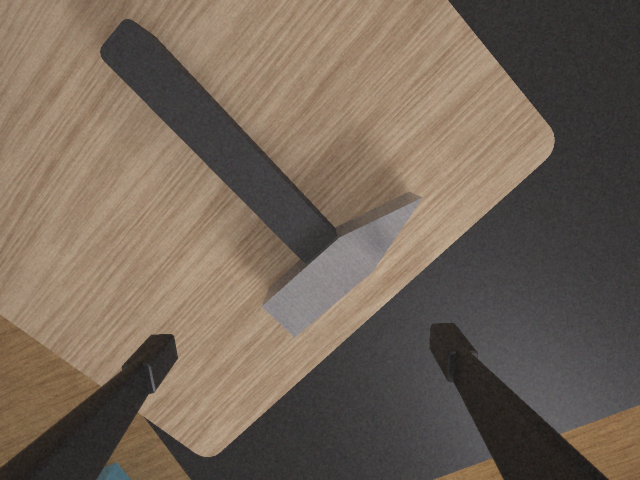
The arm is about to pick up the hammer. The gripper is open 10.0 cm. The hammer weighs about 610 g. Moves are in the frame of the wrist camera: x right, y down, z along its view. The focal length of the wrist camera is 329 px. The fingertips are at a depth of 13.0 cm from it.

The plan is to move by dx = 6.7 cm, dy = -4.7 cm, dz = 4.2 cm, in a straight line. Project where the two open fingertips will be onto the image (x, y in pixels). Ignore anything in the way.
(338, 230) and (530, 222)

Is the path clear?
Yes.

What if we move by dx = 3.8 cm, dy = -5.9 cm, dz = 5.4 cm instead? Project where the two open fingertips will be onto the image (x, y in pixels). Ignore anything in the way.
(286, 210) and (465, 202)

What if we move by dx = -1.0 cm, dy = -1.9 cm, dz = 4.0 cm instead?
(191, 285) and (384, 277)

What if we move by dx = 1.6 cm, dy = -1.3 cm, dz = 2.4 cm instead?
(231, 302) and (445, 293)

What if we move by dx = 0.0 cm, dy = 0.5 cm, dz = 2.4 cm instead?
(199, 339) and (412, 331)
